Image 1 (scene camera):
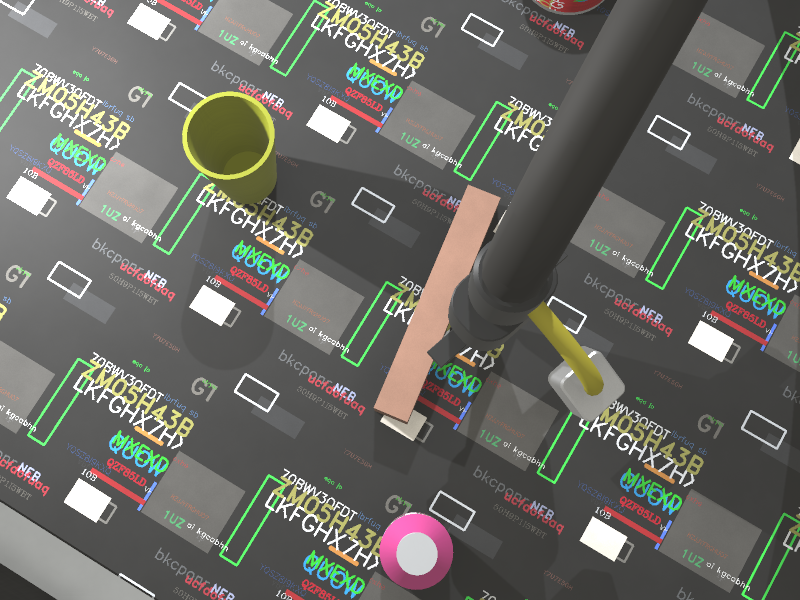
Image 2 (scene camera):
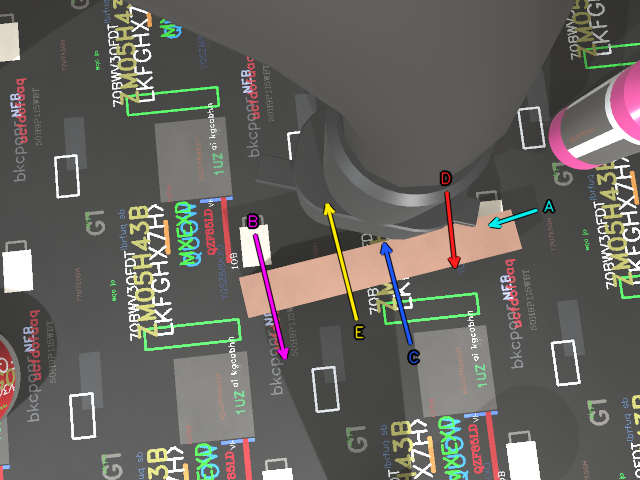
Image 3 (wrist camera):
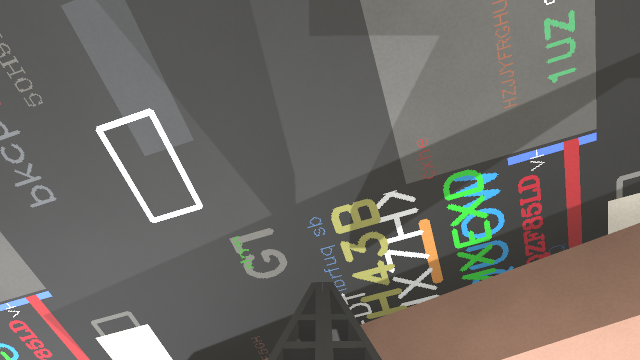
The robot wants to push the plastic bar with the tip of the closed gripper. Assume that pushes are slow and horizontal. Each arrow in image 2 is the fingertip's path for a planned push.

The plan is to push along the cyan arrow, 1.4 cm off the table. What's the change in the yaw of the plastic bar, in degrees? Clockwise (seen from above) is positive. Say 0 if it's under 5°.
0
